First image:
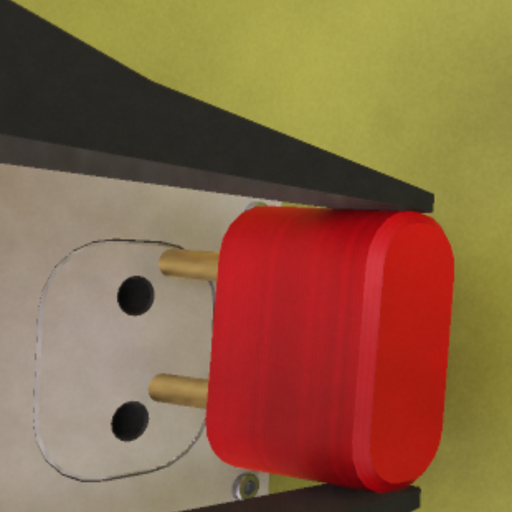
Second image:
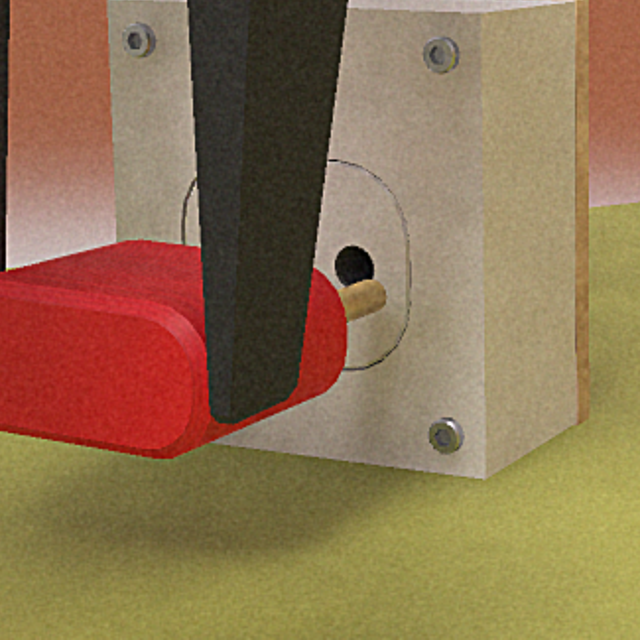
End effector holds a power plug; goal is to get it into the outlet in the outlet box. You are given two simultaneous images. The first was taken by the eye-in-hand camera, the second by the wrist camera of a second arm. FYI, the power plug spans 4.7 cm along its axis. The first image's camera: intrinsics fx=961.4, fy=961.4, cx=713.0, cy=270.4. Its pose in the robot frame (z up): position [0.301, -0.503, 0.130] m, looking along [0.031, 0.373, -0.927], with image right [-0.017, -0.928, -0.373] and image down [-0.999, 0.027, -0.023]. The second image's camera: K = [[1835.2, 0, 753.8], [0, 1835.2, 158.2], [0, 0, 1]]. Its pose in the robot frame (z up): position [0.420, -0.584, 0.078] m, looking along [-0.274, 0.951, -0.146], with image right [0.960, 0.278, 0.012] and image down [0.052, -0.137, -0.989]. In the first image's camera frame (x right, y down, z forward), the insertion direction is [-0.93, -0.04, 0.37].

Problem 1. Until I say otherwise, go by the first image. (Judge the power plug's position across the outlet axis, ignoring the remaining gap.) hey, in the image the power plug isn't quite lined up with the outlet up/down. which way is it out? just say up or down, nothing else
up

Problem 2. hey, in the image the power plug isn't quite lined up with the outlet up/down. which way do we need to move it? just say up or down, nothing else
down

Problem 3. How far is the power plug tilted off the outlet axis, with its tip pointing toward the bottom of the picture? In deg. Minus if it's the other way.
-1

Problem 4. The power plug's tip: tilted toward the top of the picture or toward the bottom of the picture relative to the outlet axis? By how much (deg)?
1 deg up

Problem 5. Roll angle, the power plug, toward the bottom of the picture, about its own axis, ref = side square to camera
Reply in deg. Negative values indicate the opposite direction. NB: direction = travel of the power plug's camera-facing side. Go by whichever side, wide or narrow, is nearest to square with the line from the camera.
6

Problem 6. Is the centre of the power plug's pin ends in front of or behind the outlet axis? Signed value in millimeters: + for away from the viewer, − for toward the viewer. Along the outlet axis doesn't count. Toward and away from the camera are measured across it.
1.5
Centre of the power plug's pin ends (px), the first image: (164, 325)
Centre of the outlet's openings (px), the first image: (133, 358)
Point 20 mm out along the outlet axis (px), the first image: (230, 368)
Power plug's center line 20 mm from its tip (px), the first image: (262, 335)
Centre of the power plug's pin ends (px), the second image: (312, 286)
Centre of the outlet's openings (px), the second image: (293, 262)
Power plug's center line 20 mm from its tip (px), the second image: (218, 318)
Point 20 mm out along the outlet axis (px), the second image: (201, 292)
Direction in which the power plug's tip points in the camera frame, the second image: [0.36, -0.13, 0.93]
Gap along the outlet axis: 3.4 mm
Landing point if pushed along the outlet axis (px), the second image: (327, 281)
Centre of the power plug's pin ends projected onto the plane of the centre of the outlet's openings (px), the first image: (148, 323)

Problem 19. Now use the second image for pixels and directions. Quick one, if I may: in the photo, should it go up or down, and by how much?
Up, 3.9 mm
